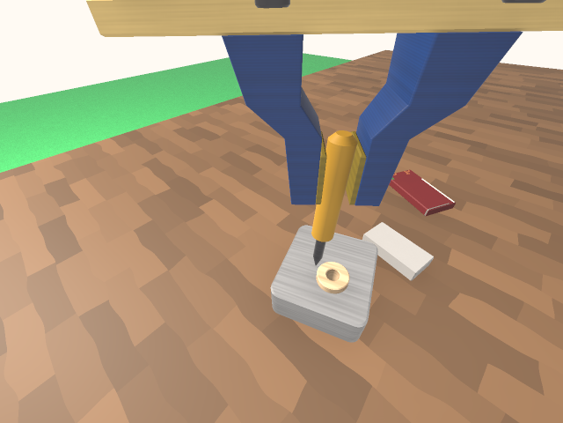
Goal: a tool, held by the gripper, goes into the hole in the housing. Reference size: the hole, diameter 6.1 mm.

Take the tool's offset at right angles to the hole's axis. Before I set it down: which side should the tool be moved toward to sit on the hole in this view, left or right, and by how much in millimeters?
Right, 8.2 millimeters
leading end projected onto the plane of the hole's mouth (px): (314, 272)
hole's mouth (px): (333, 274)
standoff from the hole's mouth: 6.1 mm
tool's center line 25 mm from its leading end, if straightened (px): (321, 225)
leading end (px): (315, 265)
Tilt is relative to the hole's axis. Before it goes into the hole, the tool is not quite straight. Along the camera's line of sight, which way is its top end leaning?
Away from the camera
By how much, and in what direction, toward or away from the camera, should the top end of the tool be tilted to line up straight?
4° toward the camera
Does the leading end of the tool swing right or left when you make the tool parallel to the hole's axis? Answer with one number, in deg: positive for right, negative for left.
3
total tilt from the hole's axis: 5 degrees
